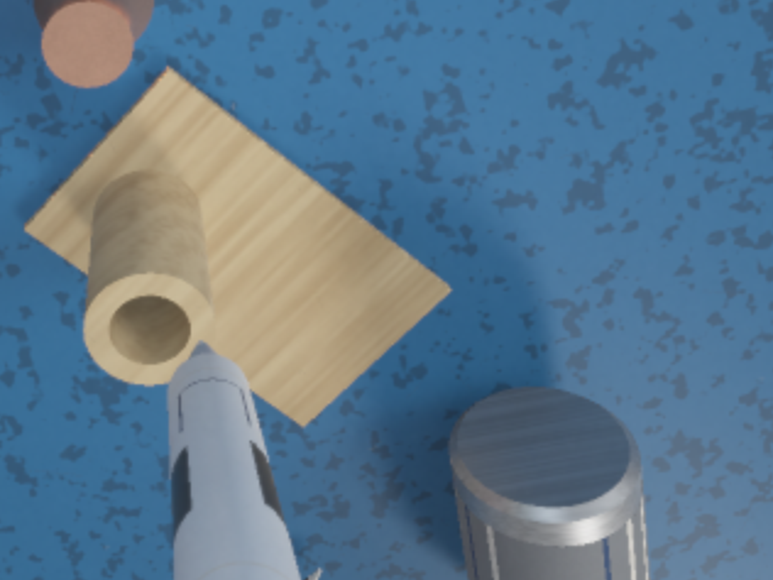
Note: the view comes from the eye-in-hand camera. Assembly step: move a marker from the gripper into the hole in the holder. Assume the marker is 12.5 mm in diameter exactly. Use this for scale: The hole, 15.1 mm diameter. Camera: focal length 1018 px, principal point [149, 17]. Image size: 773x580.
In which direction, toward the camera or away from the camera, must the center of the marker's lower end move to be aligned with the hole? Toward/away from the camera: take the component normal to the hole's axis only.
away
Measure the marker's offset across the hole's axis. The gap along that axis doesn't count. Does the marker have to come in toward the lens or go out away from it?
out
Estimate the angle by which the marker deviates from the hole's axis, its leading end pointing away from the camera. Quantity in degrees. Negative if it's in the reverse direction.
20
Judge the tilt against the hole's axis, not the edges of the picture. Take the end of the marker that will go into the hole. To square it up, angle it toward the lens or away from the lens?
Toward the lens
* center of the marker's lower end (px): [201, 343]
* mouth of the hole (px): [149, 330]
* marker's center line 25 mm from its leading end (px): [208, 392]
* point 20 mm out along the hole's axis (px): [151, 404]
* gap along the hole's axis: 6.8 mm
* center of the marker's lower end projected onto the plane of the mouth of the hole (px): [198, 319]
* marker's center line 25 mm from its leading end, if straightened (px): [210, 445]
